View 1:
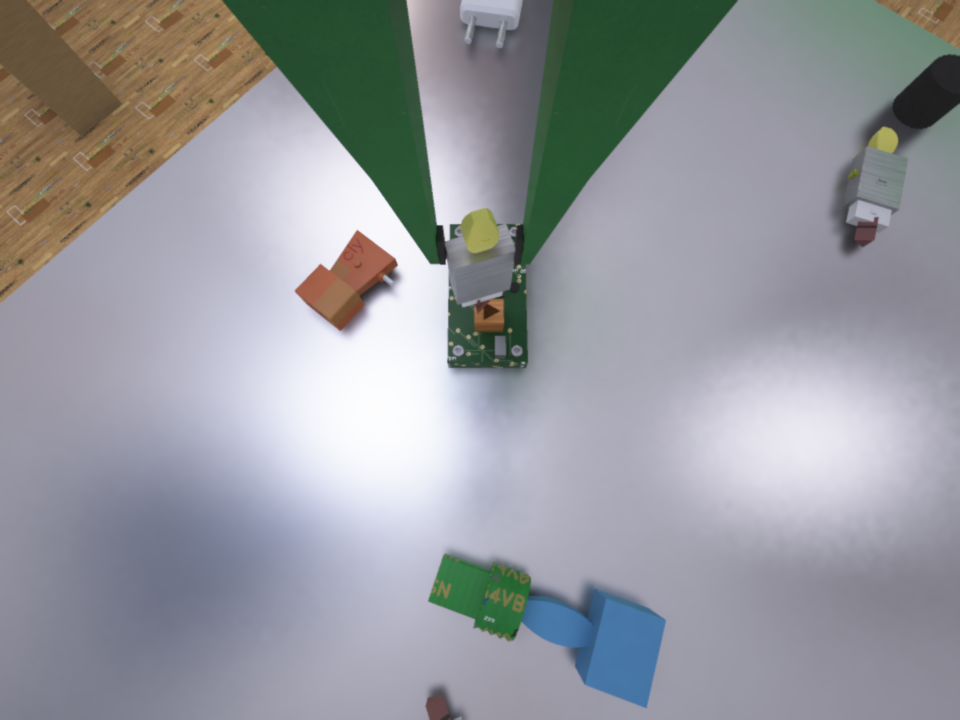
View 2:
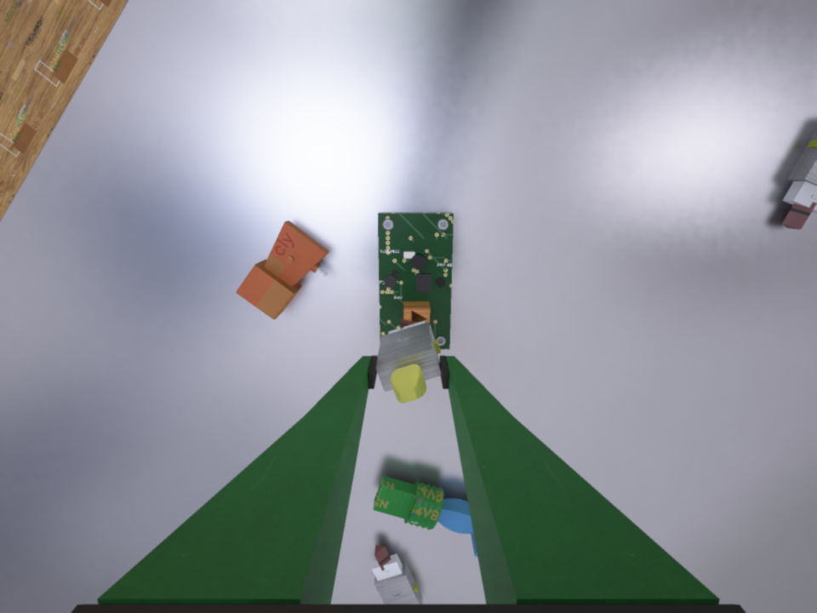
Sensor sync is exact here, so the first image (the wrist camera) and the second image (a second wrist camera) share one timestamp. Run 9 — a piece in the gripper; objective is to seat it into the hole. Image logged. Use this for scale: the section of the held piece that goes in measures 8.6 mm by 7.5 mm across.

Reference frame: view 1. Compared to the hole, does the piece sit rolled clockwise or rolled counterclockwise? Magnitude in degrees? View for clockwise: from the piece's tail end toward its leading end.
18° counterclockwise
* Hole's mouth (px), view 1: (489, 310)
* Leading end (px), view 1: (480, 304)
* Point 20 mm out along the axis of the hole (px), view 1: (489, 294)
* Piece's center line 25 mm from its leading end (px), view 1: (480, 281)
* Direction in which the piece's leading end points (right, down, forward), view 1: [0.00, 0.25, 0.97]
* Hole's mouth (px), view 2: (416, 318)
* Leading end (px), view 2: (408, 325)
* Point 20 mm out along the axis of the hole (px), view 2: (417, 331)
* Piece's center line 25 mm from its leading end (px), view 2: (408, 342)
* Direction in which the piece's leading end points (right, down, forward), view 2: [0.00, -0.27, 0.96]
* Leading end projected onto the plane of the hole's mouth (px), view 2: (408, 319)
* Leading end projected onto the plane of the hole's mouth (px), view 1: (480, 311)
